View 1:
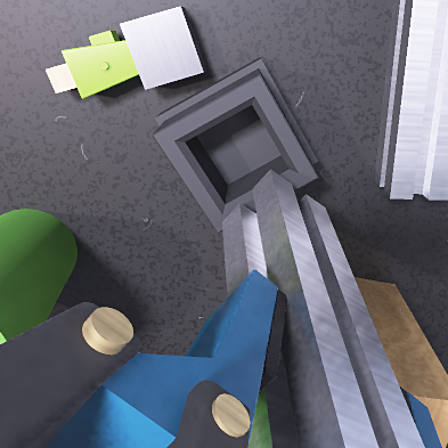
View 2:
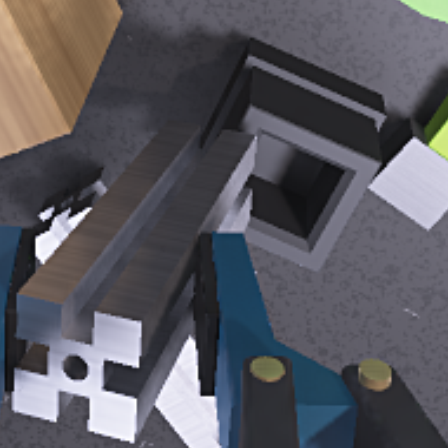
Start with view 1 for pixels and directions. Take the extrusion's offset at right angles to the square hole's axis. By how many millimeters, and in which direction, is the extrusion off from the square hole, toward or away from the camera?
16 mm away from the camera
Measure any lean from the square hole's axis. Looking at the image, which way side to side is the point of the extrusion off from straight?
Left
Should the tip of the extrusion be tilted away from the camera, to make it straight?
Yes
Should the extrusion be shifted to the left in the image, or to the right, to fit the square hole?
It should be shifted to the left.
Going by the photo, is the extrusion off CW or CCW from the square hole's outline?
It's off 21.0° CCW.
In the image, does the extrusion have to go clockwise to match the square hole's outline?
Yes.
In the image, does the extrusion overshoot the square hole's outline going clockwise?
No.
